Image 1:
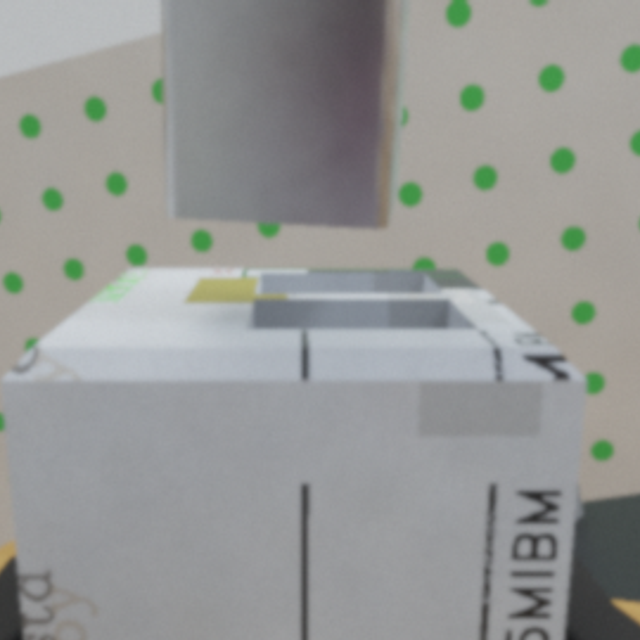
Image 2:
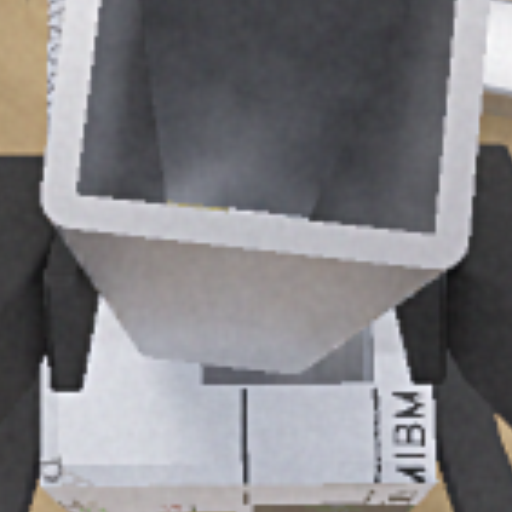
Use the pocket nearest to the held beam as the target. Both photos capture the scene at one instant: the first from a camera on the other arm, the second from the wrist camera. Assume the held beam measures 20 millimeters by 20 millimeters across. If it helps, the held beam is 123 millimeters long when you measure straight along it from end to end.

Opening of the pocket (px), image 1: (356, 312)
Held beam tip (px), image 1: (288, 203)
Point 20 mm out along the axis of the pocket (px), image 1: (360, 93)
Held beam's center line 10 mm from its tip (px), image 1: (291, 90)
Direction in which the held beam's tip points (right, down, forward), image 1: [-0.03, 0.88, 0.47]
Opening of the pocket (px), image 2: (285, 299)
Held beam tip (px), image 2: (229, 280)
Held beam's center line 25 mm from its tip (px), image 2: (234, 258)
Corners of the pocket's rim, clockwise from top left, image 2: (199, 217), (368, 215), (374, 383), (200, 385)
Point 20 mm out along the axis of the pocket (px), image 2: (288, 261)
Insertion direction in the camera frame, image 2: [0.03, 0.28, 0.96]
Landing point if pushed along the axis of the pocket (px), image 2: (231, 299)
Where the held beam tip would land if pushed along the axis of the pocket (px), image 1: (288, 312)

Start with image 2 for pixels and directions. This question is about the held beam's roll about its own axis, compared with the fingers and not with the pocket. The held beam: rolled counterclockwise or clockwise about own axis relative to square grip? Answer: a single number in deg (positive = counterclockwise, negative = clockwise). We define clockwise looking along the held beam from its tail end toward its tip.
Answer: -8

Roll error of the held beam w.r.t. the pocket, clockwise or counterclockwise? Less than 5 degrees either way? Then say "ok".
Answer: Clockwise

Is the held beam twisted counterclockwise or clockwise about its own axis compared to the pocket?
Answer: Clockwise

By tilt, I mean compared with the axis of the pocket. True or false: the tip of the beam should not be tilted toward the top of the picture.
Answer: True

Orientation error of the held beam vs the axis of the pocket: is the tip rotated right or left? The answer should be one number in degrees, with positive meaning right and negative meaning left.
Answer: -2

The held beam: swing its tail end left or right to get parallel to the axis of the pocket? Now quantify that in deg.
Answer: 2 degrees left

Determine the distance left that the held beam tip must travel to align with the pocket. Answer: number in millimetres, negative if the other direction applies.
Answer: -6.7

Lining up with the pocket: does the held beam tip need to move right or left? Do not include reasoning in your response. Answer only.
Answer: Right
